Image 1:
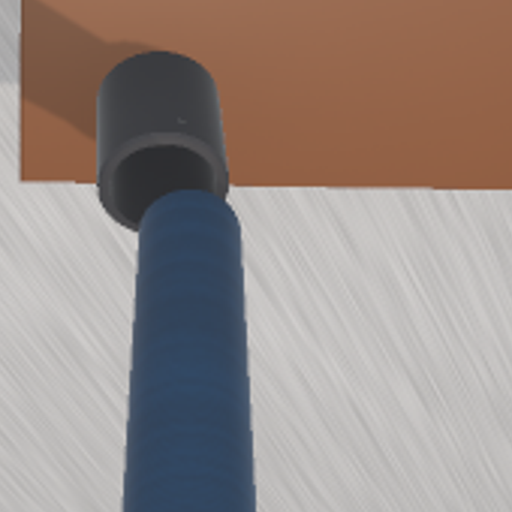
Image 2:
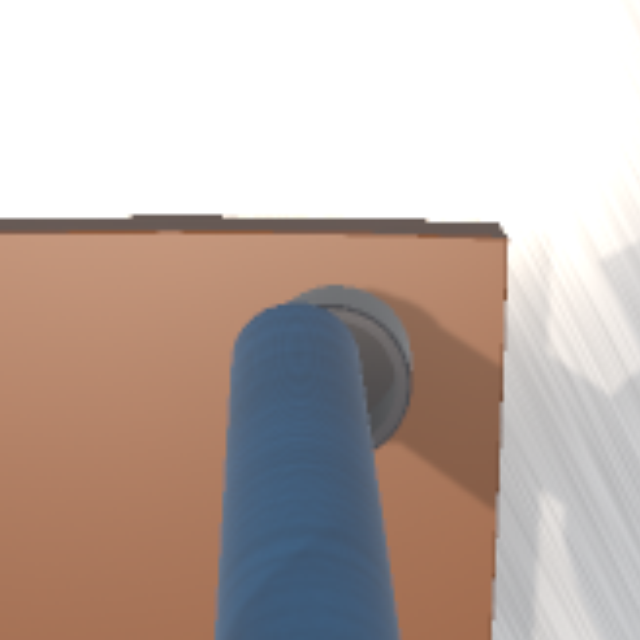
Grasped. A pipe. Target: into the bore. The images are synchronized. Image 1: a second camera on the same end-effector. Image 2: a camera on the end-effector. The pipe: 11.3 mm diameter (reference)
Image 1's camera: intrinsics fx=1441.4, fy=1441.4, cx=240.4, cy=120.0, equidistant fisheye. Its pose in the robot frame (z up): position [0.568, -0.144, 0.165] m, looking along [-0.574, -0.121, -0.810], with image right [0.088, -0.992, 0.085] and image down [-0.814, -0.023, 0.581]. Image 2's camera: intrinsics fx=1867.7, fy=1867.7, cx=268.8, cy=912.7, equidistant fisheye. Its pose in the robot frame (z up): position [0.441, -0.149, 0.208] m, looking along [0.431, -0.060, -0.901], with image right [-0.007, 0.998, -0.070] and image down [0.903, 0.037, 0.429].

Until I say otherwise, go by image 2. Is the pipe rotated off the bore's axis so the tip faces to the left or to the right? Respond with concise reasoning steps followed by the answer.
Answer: Tip at [295, 363]
50 mm back along its center line: [305, 597]
If it were straight, that would be at [250, 481]
The difference has a component of 54.7 px to the right
At about 15.8 px/mm, that's 54.7 / 15.8 = 3.5 mm
Its tail end leans asin(3.5 / 50) = 4° that way, so its tip points to the left
Answer: left
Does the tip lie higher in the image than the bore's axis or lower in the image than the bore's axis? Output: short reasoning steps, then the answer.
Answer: Tip at [295, 363], bore at [329, 385]
Gap along the axis ≈ 4.8 mm
Pushed straight in, it lands at [298, 355]
Its miss has a component of 28.9 px toward the top of the picture
Scale that way ≈ 10.76 px/mm
Offset = 28.9 / 10.76 = 2.7 mm
Answer: higher
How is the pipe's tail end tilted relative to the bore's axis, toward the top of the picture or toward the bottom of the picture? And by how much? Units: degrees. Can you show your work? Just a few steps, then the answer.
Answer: Tip at [295, 363]
50 mm back along its center line: [305, 597]
If it were straight, that would be at [250, 481]
The difference has a component of 117.0 px toward the bottom of the picture
At about 15.25 px/mm, that's 117.0 / 15.25 = 7.7 mm
Its tail end leans asin(7.7 / 50) = 9° that way, so its tip points toward the top of the picture
Answer: 9° down
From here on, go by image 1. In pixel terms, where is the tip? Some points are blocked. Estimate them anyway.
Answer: [190, 233]
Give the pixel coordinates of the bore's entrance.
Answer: [163, 187]
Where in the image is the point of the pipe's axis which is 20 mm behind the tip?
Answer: [189, 338]
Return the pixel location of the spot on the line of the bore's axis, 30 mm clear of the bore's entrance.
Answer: [177, 381]
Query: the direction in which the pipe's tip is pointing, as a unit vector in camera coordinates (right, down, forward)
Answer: [-0.03, -0.45, 0.89]
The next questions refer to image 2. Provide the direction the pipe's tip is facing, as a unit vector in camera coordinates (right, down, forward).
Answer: [0.00, -0.56, 0.83]
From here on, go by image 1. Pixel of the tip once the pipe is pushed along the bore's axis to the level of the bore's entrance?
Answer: [187, 206]
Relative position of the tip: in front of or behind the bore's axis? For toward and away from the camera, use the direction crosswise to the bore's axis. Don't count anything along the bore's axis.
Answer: behind
